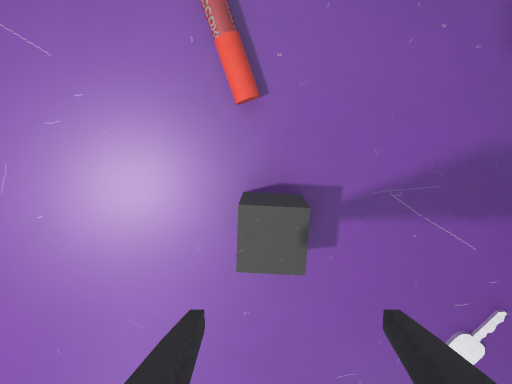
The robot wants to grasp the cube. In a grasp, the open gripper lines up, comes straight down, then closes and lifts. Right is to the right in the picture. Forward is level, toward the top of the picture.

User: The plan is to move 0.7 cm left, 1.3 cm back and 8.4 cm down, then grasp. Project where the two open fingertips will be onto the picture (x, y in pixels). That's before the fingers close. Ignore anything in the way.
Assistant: (219, 260) and (318, 259)

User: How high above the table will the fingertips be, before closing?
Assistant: 2.5 cm

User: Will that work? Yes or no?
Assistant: Yes

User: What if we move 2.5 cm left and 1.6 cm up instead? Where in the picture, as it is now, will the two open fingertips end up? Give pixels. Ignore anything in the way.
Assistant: (115, 348) and (321, 348)

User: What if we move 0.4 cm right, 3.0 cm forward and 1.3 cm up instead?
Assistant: (205, 255) and (420, 254)
